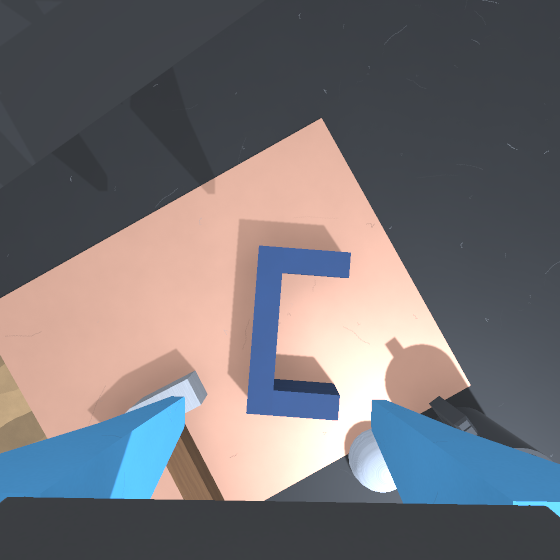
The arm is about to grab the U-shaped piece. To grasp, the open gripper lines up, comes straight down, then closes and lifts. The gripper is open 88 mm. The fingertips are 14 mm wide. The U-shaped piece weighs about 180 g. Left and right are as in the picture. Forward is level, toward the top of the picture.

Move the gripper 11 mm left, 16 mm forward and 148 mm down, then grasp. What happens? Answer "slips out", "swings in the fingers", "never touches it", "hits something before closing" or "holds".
holds

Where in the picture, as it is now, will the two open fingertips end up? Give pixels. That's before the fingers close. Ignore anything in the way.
(220, 327) and (314, 329)

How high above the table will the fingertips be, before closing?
19 mm

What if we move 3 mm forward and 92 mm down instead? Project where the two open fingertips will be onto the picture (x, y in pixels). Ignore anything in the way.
(221, 356) and (336, 358)

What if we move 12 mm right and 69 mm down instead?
(231, 369) and (359, 371)

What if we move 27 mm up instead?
(164, 439) and (390, 443)

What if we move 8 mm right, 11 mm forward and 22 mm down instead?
(212, 373) and (374, 376)

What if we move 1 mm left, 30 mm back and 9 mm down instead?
(188, 463) and (364, 466)

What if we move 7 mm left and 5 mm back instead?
(170, 420) and (356, 423)

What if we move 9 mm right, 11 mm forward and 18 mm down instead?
(211, 376) and (377, 379)

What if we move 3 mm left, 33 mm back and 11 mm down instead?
(185, 466) and (358, 469)
